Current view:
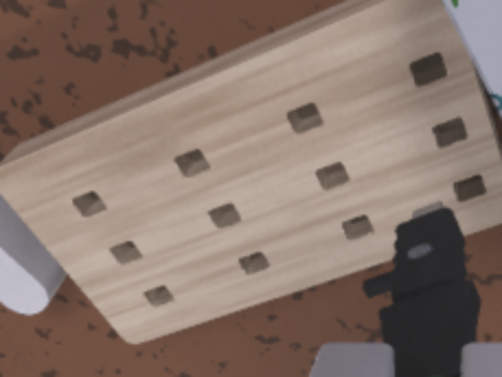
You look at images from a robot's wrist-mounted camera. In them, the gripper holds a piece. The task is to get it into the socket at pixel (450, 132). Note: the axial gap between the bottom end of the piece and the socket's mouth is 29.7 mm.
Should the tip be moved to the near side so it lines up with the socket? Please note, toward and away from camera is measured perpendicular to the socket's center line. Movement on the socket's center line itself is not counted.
yes
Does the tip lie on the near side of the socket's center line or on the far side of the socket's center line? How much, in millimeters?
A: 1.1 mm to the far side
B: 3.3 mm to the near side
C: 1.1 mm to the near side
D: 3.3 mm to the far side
D
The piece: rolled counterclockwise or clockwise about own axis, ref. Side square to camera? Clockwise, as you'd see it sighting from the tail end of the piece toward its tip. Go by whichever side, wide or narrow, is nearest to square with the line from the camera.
counterclockwise
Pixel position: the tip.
[430, 214]
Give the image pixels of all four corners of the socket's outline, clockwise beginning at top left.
[431, 127], [461, 116], [468, 138], [439, 148]
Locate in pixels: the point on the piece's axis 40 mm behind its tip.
[429, 344]
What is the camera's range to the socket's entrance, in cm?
16.8 cm
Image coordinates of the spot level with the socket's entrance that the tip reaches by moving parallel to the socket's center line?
[430, 148]
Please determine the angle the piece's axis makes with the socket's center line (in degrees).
0°
